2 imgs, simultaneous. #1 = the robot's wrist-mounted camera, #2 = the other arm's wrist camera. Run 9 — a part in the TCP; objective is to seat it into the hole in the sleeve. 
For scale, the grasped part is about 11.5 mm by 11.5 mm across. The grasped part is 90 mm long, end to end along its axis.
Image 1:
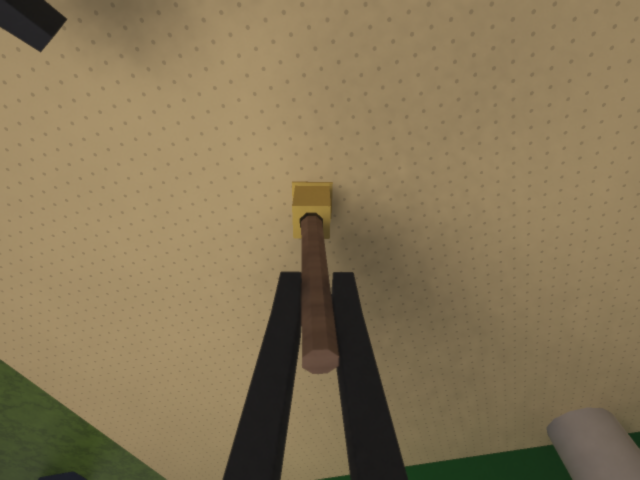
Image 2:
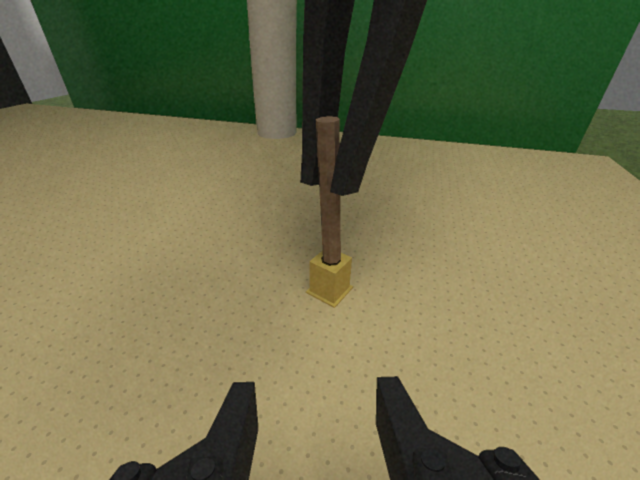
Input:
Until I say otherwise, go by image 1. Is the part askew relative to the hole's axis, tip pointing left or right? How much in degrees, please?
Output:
Left, 3°
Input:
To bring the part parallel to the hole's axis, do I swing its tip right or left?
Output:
Right
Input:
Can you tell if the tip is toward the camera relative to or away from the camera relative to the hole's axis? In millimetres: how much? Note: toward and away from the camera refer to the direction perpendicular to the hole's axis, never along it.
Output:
Away, 1.1 mm
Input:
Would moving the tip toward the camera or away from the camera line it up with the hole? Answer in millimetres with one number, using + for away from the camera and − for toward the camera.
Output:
-1.1
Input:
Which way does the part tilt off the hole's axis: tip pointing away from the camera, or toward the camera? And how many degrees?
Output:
Away, 2°
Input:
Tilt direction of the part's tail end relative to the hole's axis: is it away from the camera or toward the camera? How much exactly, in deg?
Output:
Toward, 2°
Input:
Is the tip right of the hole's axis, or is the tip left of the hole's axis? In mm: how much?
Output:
Right, 0.1 mm
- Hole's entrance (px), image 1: [311, 222]
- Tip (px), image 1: [311, 225]
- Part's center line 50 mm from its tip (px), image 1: [315, 281]
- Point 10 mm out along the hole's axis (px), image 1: [311, 232]
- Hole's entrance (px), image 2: [330, 259]
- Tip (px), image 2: [331, 257]
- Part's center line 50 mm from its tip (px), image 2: [329, 190]
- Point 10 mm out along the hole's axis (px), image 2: [331, 247]
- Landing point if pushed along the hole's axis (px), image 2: [331, 258]
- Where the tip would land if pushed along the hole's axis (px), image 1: [311, 224]
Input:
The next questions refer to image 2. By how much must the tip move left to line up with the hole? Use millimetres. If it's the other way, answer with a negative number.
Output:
0.5
